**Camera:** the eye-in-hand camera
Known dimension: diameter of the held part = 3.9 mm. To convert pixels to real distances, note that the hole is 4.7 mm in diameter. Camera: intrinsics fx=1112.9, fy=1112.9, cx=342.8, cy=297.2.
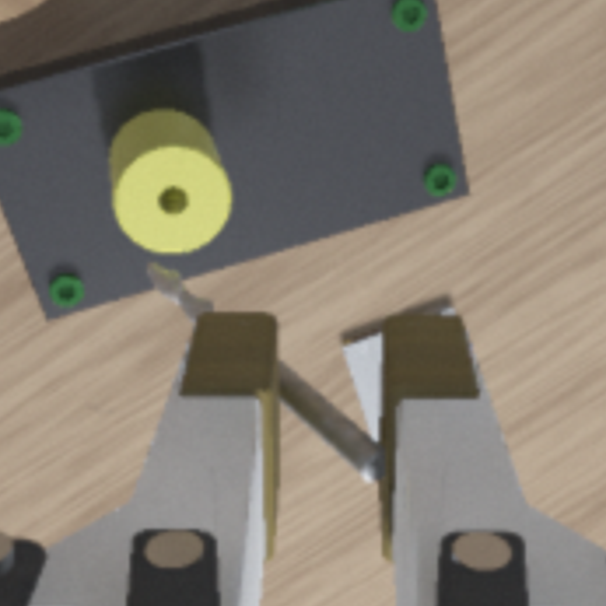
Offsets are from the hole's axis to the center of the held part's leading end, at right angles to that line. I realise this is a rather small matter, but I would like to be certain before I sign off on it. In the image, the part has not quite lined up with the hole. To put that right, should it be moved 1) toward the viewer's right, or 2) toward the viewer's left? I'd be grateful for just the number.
1
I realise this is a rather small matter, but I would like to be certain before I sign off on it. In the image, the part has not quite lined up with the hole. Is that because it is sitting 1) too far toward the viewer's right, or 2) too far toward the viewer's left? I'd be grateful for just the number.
2
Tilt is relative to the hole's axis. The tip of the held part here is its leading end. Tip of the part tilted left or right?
Left
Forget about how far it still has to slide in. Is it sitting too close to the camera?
No
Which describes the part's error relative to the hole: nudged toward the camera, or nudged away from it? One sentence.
It's nudged away from the camera.
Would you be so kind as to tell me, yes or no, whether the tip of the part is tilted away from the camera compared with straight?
No
